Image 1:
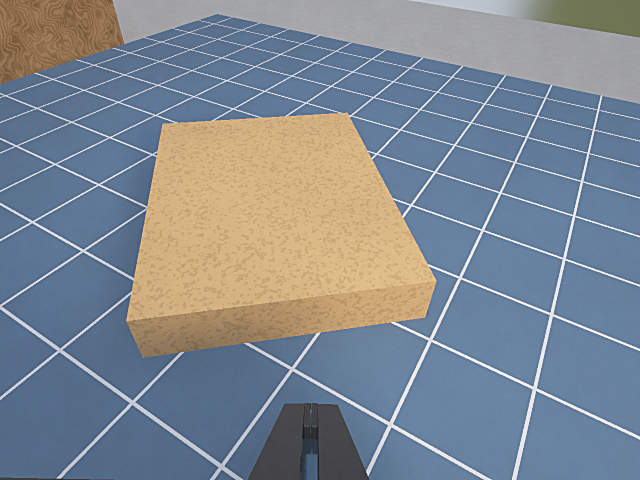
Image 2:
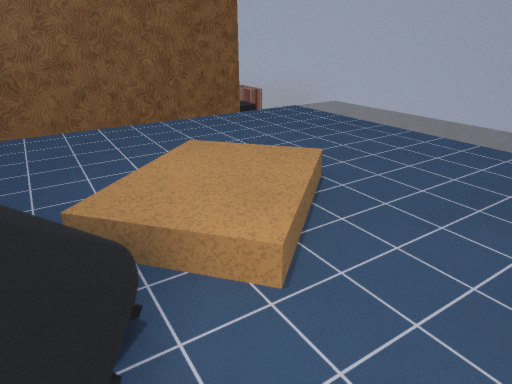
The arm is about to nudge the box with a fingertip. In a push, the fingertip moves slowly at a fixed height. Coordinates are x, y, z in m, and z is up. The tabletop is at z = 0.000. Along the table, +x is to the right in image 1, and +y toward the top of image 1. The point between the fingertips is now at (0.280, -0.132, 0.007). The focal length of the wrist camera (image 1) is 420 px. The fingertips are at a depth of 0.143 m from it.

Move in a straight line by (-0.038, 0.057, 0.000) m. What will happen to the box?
It slides, and turns clockwise by about 10° (seen from above).

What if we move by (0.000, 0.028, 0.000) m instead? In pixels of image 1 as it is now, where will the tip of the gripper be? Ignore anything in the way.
(312, 339)

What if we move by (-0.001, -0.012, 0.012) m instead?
(309, 429)
